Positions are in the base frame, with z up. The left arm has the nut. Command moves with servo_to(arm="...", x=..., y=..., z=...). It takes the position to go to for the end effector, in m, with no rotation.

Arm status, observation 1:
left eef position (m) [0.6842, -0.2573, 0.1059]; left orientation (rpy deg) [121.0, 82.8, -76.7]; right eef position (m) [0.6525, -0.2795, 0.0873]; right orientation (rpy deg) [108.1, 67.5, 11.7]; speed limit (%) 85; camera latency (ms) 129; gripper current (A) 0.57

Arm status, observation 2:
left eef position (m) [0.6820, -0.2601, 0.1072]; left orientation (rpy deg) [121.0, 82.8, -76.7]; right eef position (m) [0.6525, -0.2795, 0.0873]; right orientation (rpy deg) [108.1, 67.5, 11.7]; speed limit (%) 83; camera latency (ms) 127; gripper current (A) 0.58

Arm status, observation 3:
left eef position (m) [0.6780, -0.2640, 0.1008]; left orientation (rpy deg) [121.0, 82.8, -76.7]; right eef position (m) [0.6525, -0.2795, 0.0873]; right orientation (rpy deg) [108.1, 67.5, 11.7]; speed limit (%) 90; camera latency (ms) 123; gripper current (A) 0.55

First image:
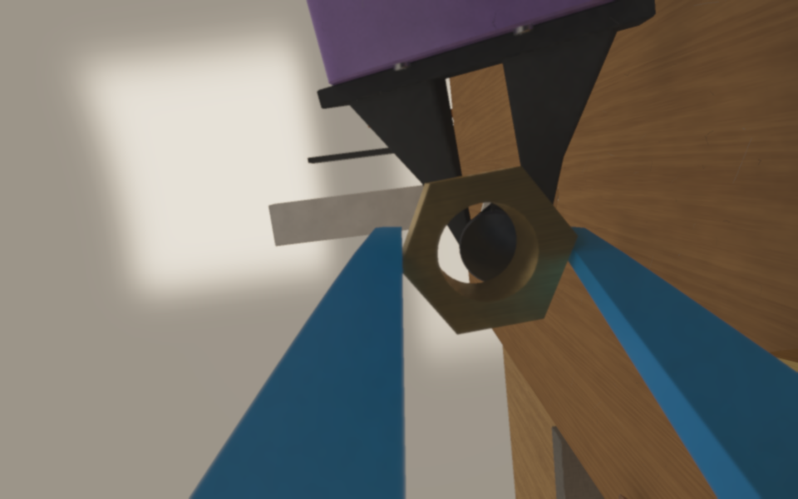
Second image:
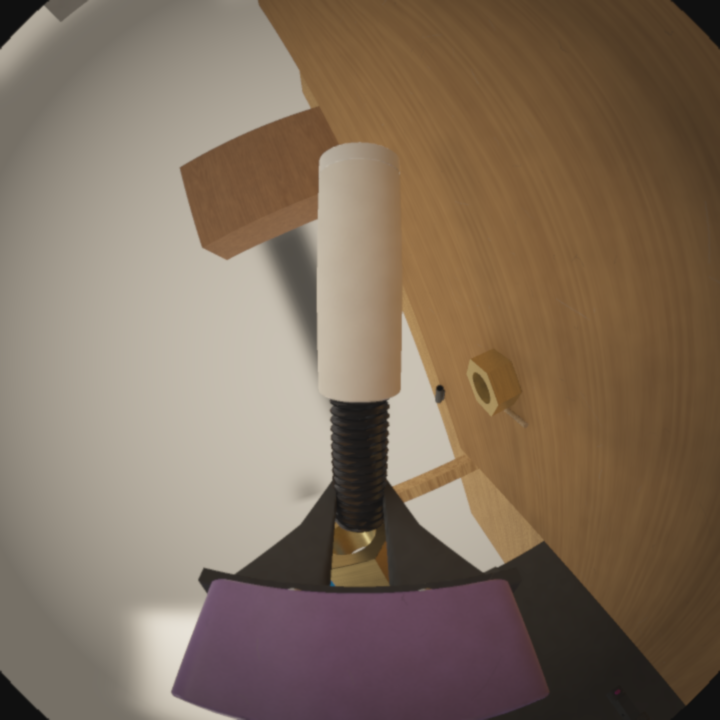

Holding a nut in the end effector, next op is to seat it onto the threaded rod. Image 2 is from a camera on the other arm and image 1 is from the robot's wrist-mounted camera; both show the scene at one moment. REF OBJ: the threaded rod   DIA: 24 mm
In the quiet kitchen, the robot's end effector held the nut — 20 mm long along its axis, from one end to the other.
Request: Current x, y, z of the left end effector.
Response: [0.6780, -0.2640, 0.1008]
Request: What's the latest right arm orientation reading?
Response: [108.1, 67.5, 11.7]
